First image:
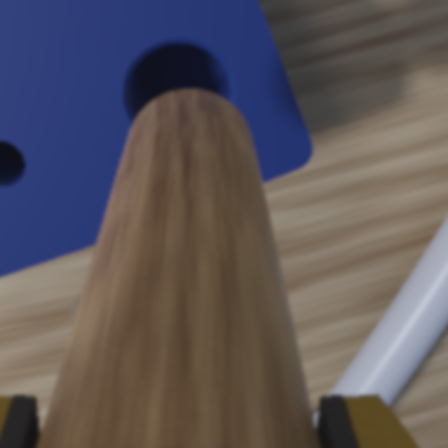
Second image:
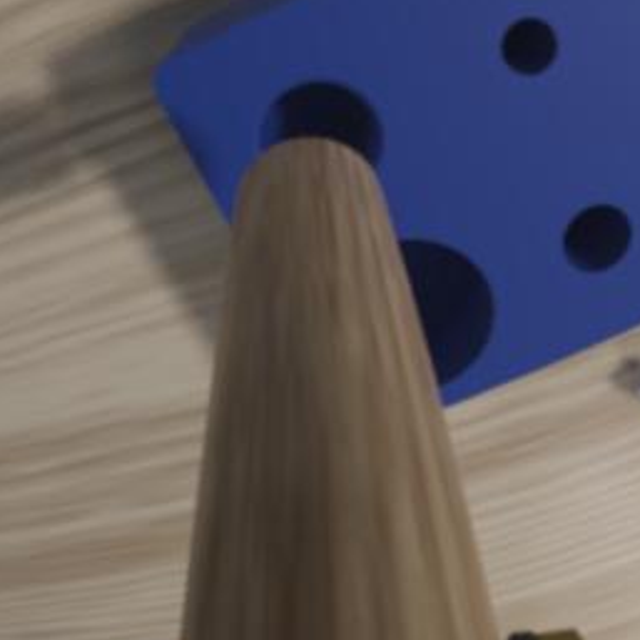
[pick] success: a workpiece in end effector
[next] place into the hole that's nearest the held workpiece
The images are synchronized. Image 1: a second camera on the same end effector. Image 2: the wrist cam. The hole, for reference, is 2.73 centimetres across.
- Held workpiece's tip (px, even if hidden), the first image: (190,147)
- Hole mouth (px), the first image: (179,94)
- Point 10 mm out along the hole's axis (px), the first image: (179,104)
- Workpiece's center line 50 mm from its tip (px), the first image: (187,248)
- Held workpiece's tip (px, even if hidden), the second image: (308,204)
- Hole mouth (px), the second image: (318,141)
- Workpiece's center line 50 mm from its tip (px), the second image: (320,360)
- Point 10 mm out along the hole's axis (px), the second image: (319,155)
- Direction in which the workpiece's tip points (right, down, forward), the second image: [0.01, -0.41, 0.91]
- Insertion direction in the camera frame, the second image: [0.03, -0.40, 0.92]
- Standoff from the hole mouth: 40 mm
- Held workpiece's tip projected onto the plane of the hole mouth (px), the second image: (306,136)
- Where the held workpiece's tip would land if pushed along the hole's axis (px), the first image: (189,99)
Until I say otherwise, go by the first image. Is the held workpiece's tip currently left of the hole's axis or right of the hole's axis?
Right
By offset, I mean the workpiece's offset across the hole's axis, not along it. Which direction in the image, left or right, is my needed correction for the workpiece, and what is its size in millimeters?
Left, 3 mm
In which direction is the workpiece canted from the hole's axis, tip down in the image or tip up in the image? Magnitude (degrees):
Down, 0.6 degrees
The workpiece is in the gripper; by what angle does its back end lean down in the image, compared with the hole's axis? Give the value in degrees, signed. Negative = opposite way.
-0.6
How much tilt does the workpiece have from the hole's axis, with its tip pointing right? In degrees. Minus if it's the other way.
1.1
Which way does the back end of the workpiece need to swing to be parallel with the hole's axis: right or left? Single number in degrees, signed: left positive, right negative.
-1.1
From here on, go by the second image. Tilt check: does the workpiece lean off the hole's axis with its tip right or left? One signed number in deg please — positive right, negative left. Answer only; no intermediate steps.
-1.1
